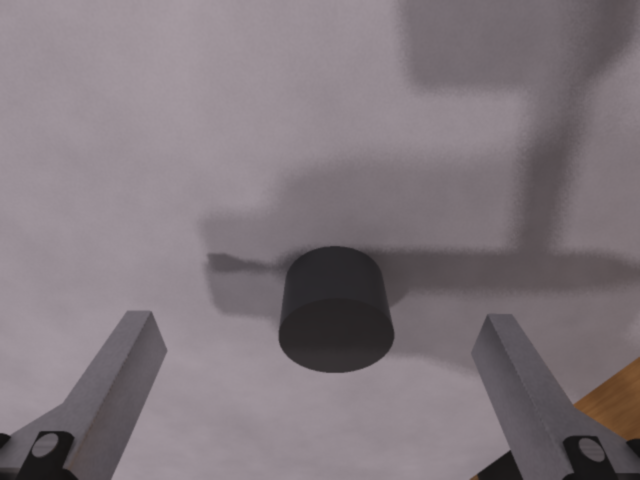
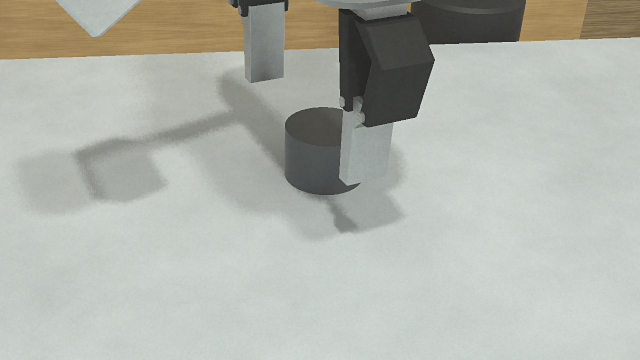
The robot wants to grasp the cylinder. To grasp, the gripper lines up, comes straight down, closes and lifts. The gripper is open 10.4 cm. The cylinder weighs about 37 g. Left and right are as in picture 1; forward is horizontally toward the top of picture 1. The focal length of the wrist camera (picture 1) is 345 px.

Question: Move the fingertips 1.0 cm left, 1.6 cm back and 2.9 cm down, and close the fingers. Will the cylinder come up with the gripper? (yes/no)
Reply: yes
